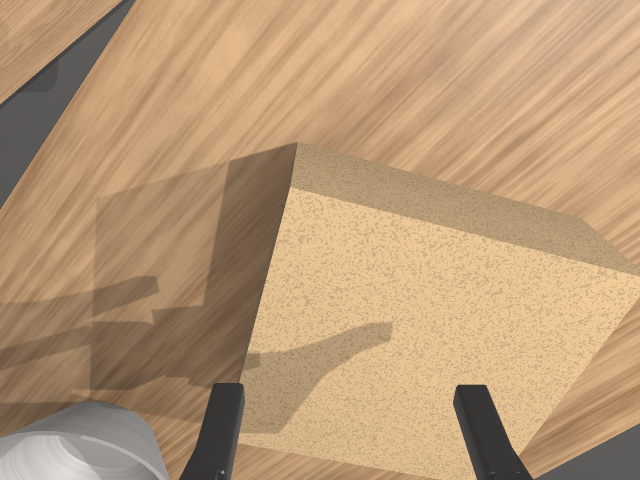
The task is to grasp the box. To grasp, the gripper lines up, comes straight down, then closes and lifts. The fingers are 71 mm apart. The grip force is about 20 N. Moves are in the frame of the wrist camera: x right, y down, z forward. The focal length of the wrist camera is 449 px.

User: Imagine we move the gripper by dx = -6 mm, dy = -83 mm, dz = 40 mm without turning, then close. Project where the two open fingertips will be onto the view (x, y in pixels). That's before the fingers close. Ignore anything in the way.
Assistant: (247, 166) and (412, 167)

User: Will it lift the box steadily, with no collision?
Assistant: No.
